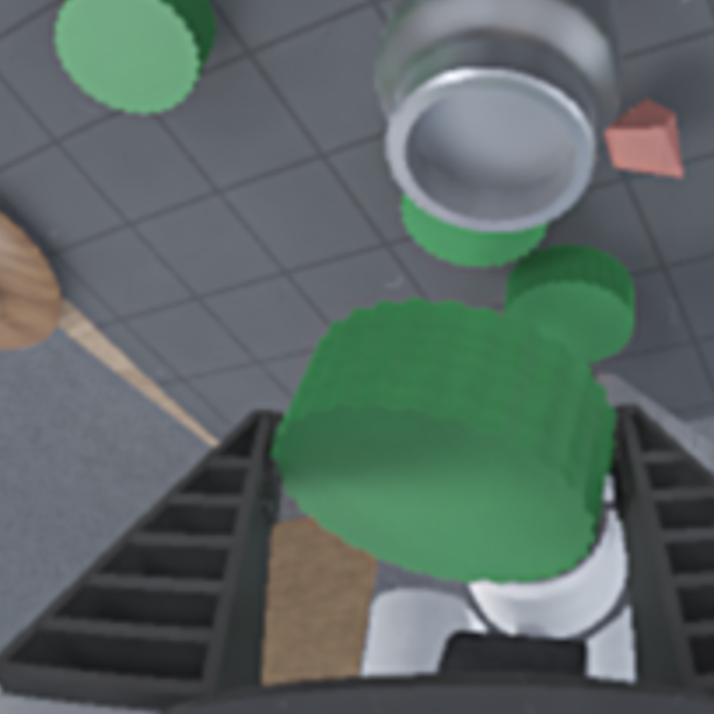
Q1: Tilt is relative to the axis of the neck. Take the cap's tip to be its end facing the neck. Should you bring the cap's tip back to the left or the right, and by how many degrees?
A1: The left, 9°
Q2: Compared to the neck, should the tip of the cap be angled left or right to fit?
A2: Left.
